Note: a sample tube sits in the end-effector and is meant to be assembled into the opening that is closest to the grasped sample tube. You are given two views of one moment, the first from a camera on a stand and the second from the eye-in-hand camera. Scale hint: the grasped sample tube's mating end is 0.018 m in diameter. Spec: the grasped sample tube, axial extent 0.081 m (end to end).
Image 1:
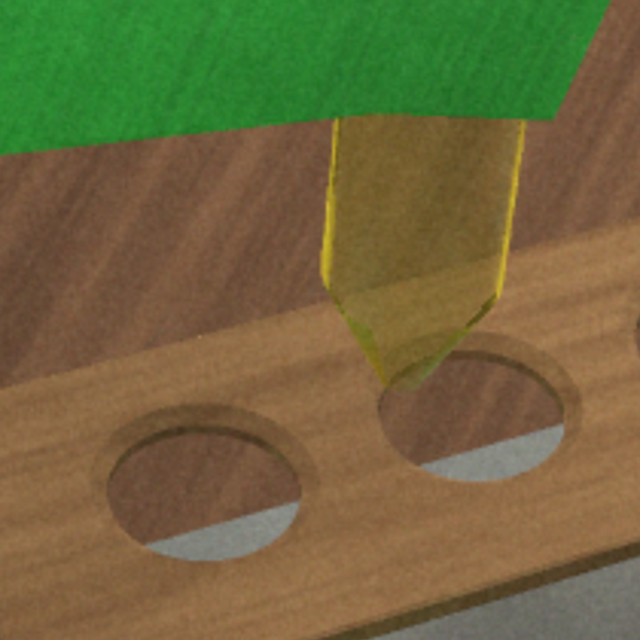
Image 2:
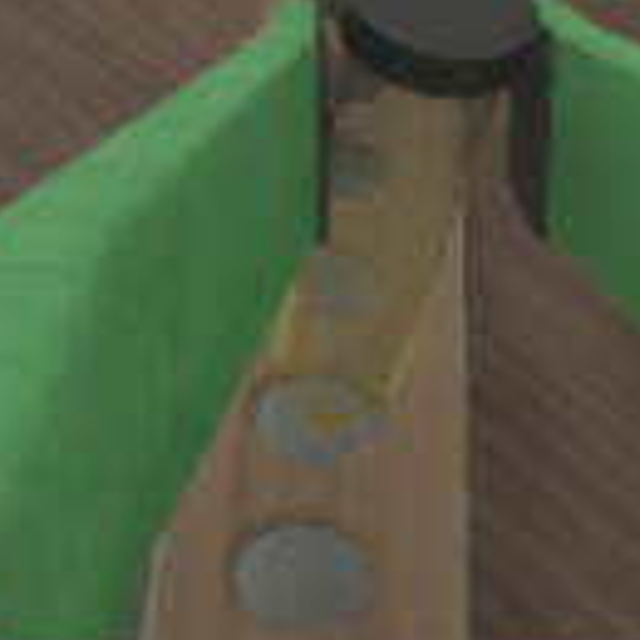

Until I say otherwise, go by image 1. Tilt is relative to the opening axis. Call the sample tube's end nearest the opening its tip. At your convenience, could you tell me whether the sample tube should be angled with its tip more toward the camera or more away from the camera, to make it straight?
Toward

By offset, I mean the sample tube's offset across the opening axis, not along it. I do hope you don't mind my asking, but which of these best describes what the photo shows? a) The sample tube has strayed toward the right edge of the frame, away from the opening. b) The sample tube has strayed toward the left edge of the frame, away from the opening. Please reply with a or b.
b

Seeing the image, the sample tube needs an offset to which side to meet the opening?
The right

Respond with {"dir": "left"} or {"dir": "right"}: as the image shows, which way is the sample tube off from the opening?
{"dir": "left"}

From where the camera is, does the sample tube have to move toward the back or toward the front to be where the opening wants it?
back

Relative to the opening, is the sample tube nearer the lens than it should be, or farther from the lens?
Nearer
